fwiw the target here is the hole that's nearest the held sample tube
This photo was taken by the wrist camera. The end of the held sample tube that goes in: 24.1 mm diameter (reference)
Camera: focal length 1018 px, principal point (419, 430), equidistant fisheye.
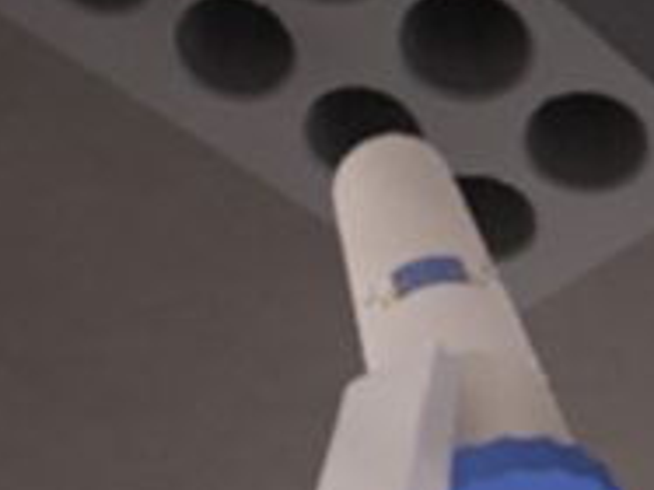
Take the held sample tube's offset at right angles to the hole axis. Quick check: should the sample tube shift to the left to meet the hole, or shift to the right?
It should shift to the left.
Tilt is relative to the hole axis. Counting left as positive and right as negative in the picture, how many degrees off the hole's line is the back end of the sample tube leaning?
-12°
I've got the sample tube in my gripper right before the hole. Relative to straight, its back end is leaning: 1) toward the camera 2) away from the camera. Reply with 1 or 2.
1
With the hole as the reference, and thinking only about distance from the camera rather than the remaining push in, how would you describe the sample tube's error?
Closer to the camera than the target
